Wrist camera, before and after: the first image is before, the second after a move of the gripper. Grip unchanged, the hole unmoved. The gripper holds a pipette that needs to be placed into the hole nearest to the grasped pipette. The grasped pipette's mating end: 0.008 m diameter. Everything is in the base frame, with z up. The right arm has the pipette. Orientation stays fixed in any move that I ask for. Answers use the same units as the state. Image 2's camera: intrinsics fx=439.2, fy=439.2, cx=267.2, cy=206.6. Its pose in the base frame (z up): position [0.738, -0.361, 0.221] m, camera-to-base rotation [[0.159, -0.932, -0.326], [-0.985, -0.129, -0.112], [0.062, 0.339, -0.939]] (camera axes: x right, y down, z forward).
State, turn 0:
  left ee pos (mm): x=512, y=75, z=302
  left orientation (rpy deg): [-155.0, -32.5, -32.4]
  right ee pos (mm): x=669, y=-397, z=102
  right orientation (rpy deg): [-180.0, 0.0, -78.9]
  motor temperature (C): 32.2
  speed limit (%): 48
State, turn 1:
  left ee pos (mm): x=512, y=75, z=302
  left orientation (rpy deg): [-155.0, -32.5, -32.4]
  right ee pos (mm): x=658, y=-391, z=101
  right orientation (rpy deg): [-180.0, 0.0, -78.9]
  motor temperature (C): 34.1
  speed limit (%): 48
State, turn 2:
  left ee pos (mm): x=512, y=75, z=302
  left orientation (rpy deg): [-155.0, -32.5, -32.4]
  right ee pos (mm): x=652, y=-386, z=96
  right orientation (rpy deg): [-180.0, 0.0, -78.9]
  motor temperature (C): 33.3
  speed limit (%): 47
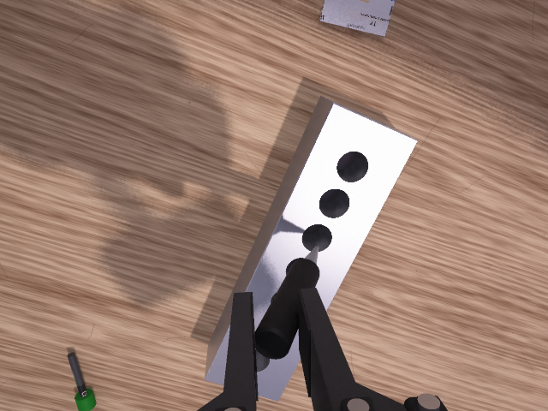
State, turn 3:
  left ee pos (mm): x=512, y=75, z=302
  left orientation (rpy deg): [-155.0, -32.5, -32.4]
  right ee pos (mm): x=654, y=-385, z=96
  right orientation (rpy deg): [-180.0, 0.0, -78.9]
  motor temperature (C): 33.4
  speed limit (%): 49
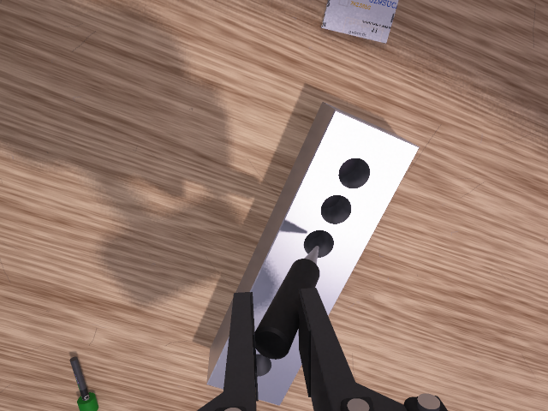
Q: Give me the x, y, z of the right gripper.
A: x=654, y=-385, z=96
